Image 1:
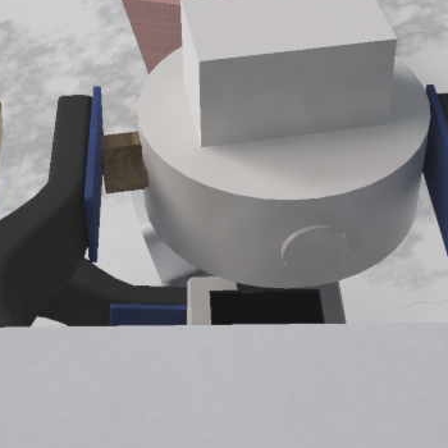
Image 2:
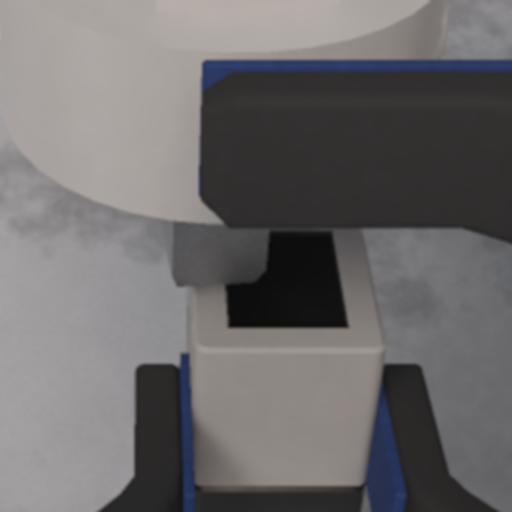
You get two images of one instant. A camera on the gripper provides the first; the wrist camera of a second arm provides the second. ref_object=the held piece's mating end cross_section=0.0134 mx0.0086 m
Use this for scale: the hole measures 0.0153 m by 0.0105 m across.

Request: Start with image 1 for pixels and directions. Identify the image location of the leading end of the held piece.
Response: [276, 270]

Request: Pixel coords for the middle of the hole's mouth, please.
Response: [267, 318]

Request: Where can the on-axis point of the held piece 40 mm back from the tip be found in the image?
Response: [284, 38]

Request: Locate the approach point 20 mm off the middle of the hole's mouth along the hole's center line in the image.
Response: [276, 212]

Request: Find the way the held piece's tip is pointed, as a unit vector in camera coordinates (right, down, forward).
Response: [0.03, 0.77, 0.64]

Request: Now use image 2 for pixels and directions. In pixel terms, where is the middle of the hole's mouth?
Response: [282, 277]

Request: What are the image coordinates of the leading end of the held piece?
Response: [205, 247]

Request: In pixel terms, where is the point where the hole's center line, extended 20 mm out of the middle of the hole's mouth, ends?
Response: [297, 84]

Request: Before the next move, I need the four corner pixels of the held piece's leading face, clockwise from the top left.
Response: [159, 215], [232, 210], [254, 281], [176, 287]

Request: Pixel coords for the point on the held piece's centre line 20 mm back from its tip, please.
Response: [215, 56]

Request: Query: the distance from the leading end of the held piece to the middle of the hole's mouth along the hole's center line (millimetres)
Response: 2.1 mm

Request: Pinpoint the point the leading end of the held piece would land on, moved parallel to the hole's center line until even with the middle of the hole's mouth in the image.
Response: [205, 266]

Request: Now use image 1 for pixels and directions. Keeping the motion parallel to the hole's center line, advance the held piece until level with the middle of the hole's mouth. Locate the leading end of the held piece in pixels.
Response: [275, 280]

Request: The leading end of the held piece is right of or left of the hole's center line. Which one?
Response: Right

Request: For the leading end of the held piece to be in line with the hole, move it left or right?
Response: Left

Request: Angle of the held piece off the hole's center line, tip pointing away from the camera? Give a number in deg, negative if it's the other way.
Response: 1

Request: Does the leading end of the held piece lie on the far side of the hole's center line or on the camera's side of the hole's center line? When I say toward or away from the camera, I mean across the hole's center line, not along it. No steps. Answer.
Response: Far side

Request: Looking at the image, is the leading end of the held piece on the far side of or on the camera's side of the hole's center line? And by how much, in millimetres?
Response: Far side, 7.5 mm

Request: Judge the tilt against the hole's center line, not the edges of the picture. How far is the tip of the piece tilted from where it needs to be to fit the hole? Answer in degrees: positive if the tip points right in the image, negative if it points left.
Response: +2°

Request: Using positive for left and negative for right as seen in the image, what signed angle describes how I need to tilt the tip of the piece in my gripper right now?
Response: 2°

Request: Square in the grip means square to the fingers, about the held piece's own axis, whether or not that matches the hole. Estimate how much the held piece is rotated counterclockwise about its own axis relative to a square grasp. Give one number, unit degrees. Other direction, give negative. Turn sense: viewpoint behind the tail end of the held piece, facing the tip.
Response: 8

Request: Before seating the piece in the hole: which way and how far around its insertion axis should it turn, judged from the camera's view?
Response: clockwise 8°

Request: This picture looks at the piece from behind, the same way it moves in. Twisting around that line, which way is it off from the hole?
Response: Counterclockwise.
